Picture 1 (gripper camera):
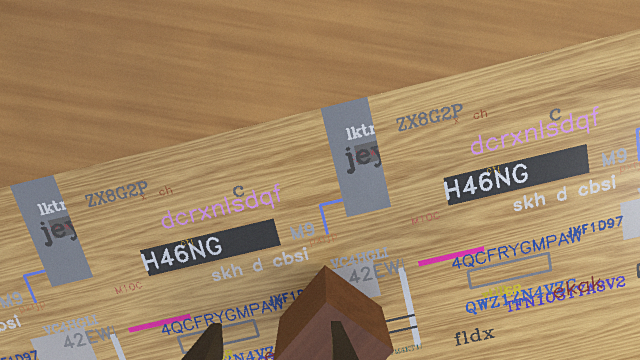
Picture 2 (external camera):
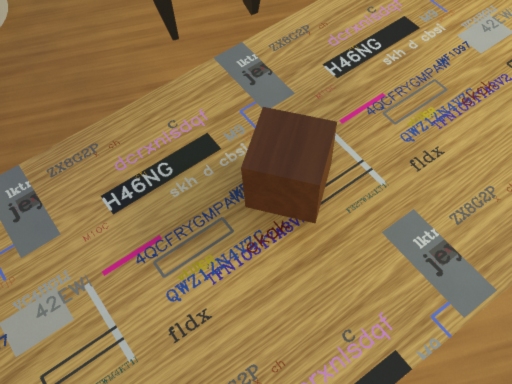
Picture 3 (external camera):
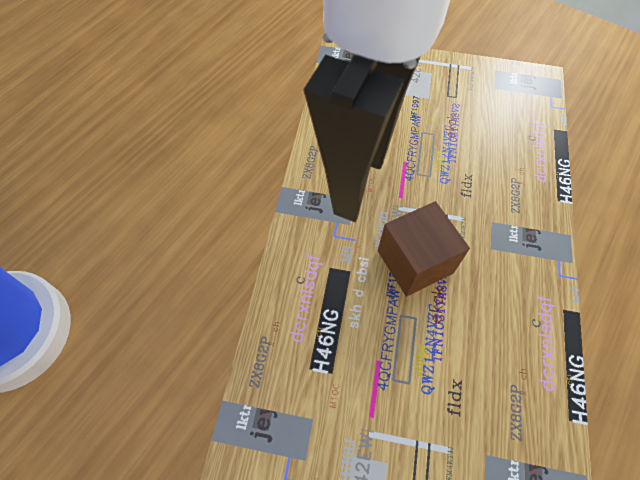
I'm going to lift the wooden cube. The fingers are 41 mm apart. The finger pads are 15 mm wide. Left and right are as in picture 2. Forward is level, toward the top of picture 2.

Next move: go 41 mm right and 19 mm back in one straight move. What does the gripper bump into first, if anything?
Nothing
